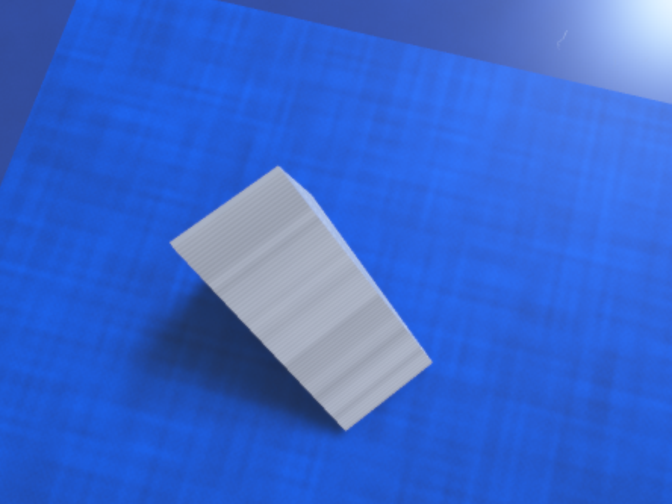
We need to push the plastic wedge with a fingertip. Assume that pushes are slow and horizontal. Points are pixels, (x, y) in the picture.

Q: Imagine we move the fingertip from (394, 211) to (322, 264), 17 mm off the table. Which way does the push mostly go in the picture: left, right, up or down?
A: left

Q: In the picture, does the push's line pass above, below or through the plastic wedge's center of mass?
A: Through it

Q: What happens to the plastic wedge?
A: It slides along with almost no turn.
